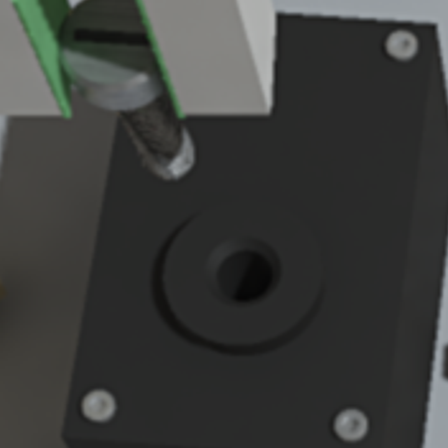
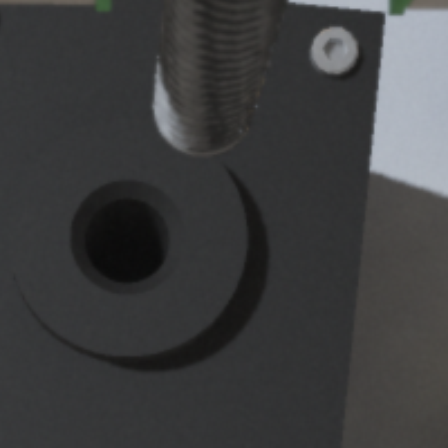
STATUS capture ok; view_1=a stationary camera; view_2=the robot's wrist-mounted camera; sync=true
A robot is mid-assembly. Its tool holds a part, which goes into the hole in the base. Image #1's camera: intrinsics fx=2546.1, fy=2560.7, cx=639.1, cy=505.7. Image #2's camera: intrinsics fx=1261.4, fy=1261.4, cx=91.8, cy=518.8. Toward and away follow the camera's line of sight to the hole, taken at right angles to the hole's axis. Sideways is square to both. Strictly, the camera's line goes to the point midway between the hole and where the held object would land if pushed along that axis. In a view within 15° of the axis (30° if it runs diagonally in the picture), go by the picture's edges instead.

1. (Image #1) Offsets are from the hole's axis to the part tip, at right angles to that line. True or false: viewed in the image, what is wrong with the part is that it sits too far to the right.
False
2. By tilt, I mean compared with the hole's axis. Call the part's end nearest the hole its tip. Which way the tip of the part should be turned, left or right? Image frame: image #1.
It should be turned to the left.
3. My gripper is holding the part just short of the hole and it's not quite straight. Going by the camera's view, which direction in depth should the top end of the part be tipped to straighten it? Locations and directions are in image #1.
Away from the camera
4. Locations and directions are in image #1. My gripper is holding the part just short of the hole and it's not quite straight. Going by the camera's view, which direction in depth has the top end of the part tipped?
Toward the camera
